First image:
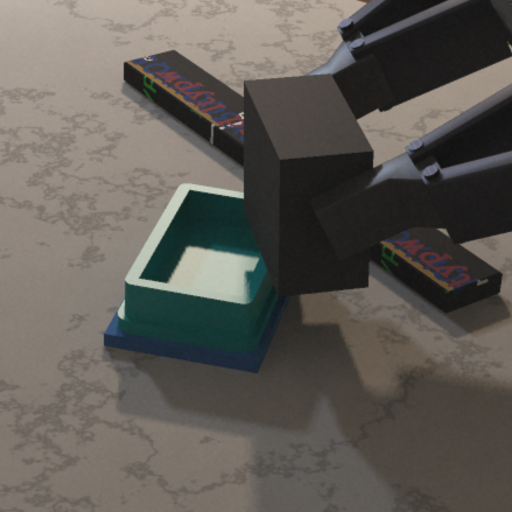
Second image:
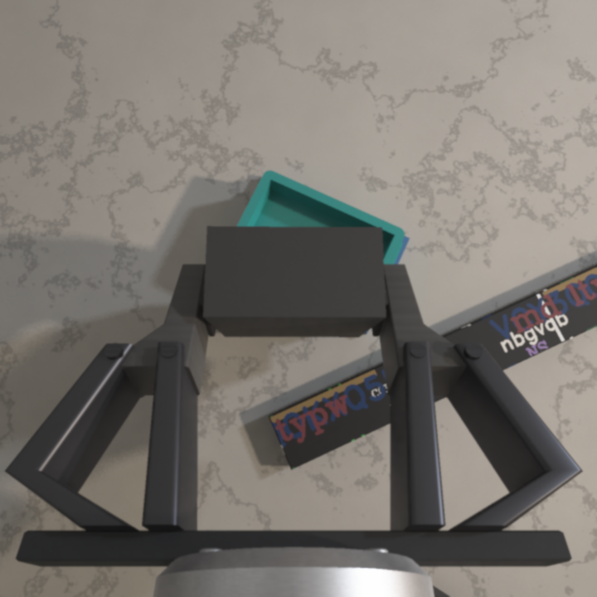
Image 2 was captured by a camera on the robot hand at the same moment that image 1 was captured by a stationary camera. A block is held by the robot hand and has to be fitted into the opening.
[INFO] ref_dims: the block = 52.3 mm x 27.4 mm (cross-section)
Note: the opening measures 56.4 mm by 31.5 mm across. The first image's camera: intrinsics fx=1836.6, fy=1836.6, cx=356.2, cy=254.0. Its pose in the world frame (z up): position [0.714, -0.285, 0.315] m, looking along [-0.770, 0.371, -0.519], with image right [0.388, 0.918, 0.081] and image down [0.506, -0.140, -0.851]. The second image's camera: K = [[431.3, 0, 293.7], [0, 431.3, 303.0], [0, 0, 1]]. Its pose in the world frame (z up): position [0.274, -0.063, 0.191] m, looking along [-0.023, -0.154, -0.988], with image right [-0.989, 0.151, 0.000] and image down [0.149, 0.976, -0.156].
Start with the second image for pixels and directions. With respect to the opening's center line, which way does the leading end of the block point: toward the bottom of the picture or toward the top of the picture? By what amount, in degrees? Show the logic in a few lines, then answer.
Leading end at [292, 302]
30 mm back along its center line: [293, 284]
If it were straight, that would be at [292, 288]
The difference has a component of 4.2 px toward the top of the picture
At about 2.99 px/mm, that's 4.2 / 2.99 = 1.4 mm
Its top leans asin(1.4 / 30) = 3° that way, so its leading end points toward the bottom of the picture
Answer: 3° down
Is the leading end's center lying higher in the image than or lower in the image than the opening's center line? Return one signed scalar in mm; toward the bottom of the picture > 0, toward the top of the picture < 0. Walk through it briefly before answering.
Leading end at [292, 302], opening at [316, 240]
Gap along the axis ≈ 1.3 mm
Pushed straight in, it lands at [292, 303]
Its miss has a component of 63.3 px toward the bottom of the picture
Scale that way ≈ 2.41 px/mm
Offset = 63.3 / 2.41 = 26.3 mm
Answer: 26.3
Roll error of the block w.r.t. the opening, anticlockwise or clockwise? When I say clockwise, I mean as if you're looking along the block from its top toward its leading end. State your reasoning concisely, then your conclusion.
Across its leading end, its midline runs from [226, 302] to [358, 303]
Matched to the opening, that would run from [233, 275] to [352, 330]
So it's rolled about 25° anticlockwise
Answer: anticlockwise
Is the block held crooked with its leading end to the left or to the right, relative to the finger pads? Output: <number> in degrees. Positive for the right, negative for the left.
-1
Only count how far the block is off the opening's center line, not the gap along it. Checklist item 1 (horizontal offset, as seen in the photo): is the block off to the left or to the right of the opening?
Left
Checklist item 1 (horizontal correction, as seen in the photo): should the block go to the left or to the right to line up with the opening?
Right
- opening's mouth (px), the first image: [214, 240]
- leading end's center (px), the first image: [303, 248]
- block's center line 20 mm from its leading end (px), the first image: [305, 191]
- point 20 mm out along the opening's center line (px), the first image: [216, 184]
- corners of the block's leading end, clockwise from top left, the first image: [243, 211], [327, 202], [368, 287], [278, 297]
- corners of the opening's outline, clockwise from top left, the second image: [270, 179], [394, 234], [363, 303], [237, 245]
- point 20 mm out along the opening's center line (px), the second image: [318, 223]
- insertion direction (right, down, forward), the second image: [0.00, 0.16, 0.99]
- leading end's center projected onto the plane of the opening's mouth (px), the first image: [303, 251]
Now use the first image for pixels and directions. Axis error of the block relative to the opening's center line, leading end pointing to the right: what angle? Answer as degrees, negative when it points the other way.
3
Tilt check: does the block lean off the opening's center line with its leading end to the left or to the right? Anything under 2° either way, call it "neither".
right
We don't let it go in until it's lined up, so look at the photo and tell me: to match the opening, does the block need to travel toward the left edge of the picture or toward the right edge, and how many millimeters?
Toward the left edge, 27.7 mm
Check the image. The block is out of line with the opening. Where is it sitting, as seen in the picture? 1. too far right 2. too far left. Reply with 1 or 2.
1
